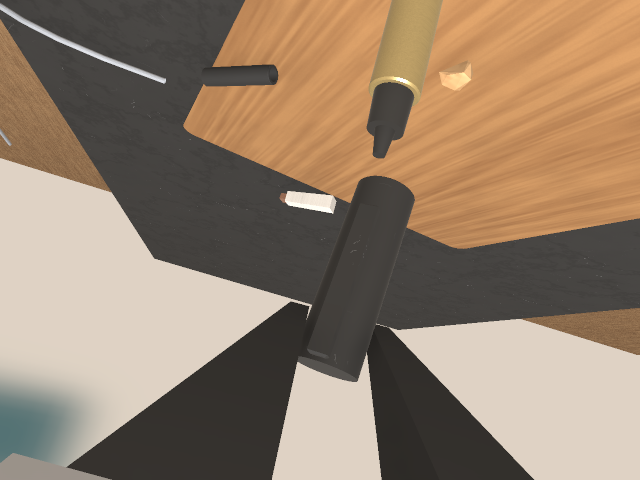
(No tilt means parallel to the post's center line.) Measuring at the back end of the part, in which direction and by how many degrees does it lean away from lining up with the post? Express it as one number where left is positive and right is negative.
+5°
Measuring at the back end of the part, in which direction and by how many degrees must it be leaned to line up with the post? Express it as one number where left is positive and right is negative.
-5°
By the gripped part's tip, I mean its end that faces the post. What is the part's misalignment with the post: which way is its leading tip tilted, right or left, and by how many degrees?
Right, 5 degrees
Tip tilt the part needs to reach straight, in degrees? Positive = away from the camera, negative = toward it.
-7°
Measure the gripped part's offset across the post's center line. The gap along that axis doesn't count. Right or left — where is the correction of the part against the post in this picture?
Left
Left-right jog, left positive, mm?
4.4 mm
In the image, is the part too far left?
No
